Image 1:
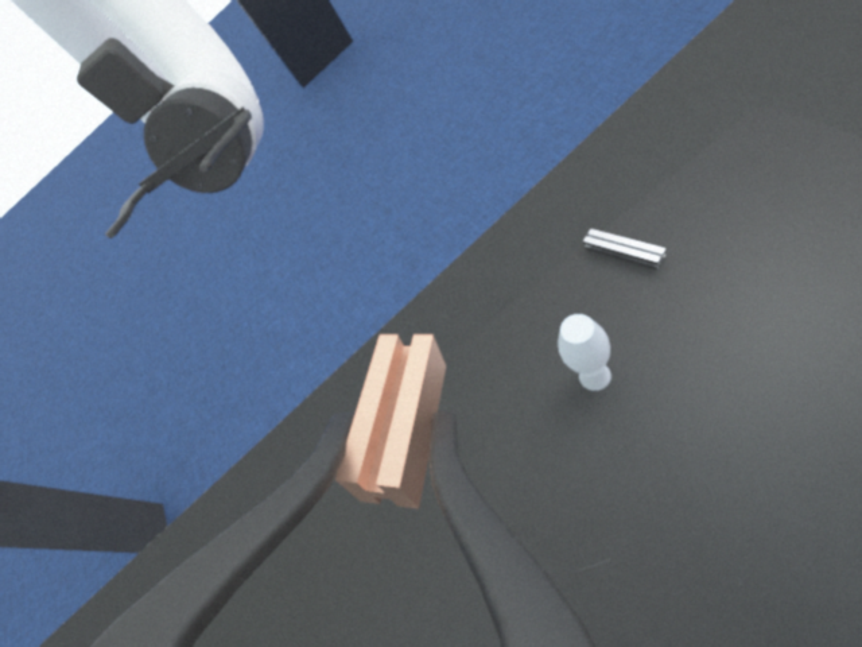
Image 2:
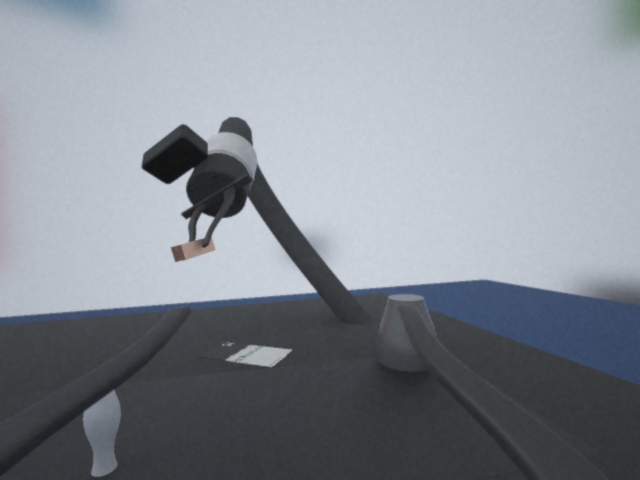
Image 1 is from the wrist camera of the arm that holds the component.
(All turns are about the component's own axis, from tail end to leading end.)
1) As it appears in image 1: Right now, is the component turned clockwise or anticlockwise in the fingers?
anticlockwise
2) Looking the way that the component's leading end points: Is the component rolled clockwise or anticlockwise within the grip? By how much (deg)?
anticlockwise, 12.6 degrees
